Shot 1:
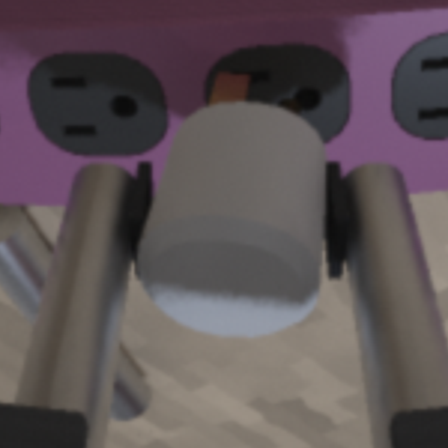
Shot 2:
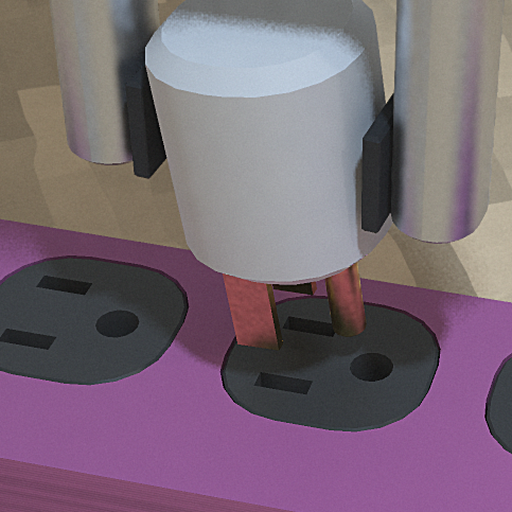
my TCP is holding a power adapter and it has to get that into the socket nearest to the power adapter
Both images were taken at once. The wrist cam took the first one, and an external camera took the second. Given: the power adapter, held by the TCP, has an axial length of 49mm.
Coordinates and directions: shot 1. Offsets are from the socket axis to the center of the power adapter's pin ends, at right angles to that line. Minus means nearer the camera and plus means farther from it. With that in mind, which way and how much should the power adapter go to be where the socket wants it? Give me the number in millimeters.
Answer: +2.3 mm

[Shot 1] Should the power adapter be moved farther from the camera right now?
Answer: Yes

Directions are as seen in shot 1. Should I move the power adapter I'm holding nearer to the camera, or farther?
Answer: I should move it farther.

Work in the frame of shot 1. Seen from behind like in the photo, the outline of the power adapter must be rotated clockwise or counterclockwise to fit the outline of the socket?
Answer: counterclockwise

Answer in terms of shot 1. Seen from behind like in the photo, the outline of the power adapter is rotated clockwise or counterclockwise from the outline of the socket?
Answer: clockwise

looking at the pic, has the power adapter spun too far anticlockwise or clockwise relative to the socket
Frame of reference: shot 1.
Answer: clockwise

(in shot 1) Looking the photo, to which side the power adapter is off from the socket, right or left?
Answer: Left

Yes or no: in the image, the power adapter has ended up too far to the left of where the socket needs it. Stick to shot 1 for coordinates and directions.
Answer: Yes

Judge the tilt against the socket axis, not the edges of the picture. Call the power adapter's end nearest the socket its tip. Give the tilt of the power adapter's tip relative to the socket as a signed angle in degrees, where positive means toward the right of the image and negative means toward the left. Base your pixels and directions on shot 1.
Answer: +5.5°

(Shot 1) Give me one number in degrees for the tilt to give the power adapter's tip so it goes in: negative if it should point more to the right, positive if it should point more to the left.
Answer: +5.5°
